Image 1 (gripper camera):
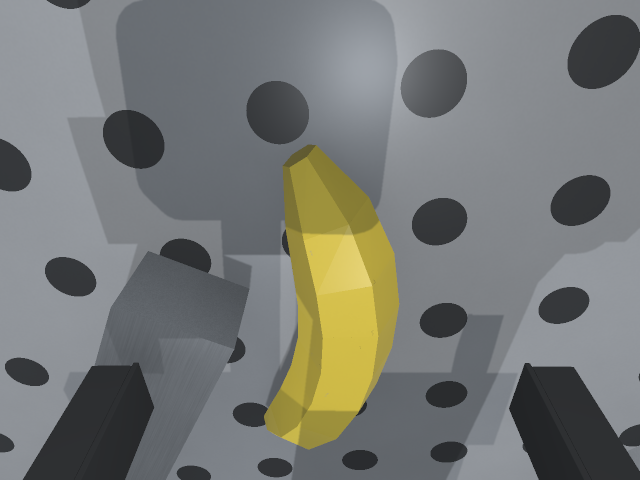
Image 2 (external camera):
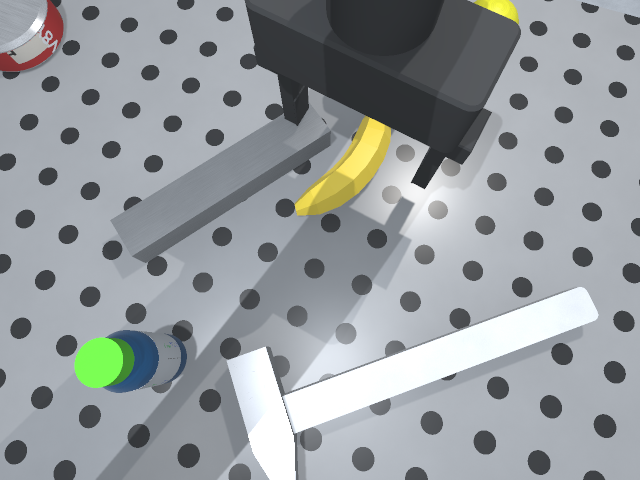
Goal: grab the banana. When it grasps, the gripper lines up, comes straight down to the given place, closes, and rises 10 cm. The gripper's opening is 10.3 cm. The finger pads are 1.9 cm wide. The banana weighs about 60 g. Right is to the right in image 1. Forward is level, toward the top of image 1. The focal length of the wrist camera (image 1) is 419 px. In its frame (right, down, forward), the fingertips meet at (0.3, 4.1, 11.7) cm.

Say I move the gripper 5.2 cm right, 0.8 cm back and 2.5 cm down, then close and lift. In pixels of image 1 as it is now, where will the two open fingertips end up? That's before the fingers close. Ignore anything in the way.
(331, 342) and (638, 343)

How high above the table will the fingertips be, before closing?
1.3 cm

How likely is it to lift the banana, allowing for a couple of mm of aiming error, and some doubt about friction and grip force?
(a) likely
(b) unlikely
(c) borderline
b
